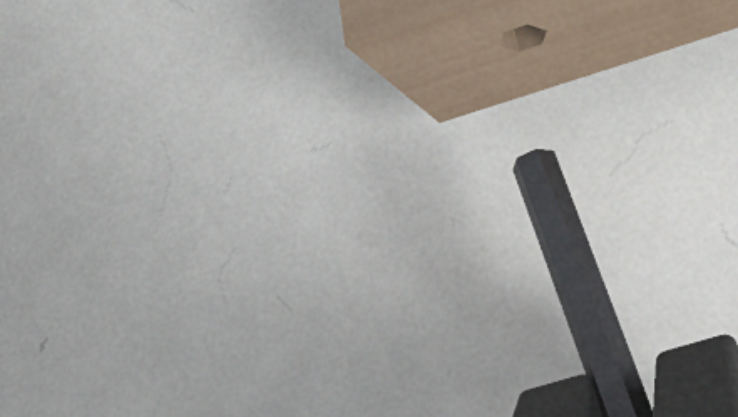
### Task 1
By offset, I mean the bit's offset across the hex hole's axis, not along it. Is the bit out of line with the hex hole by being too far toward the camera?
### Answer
No

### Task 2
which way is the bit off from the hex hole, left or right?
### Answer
left

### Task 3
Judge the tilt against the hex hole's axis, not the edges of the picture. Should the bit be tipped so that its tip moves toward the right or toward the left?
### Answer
Its tip should move toward the right.

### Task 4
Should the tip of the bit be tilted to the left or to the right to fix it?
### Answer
The tip should be tilted to the right.

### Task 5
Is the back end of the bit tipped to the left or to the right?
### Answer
right
